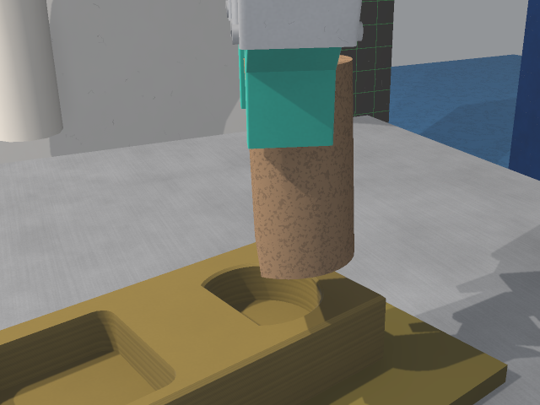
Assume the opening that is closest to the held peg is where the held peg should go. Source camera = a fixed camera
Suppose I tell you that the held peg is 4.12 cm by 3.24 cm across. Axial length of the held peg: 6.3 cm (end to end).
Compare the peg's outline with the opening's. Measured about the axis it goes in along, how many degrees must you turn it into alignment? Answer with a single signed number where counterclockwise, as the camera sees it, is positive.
+33 degrees
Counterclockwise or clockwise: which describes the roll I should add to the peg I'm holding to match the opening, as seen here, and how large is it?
Counterclockwise, 33°.
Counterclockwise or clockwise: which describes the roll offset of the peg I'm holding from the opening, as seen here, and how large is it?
Clockwise, 33°.
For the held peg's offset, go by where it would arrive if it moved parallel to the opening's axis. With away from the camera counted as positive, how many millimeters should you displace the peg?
13.1 mm
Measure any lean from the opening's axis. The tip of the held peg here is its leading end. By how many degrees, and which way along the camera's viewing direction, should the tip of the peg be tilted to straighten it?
2° away from the camera
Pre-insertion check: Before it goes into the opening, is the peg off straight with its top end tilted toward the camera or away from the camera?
Its top end is tilted 2° away from the camera.
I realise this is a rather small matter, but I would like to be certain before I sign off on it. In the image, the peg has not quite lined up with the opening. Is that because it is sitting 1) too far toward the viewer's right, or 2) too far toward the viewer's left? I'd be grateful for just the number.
1
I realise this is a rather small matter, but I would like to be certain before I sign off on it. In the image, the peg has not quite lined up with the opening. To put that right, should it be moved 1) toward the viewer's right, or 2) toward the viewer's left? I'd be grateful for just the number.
2
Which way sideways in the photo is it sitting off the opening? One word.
right
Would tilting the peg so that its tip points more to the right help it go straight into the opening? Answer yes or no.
no
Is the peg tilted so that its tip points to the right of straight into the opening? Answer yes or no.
yes
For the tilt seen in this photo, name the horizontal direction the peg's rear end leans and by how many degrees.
Left, 2°
